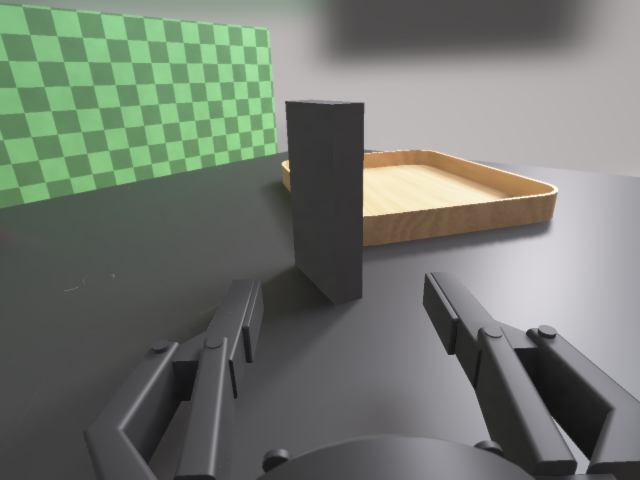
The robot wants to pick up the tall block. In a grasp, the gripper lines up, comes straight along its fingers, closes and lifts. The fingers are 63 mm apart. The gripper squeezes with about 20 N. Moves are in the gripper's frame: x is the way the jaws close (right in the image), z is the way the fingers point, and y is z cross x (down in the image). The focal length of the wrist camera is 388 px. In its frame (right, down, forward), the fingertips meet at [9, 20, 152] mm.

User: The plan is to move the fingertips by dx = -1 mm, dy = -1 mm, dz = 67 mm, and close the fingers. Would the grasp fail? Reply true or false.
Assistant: false
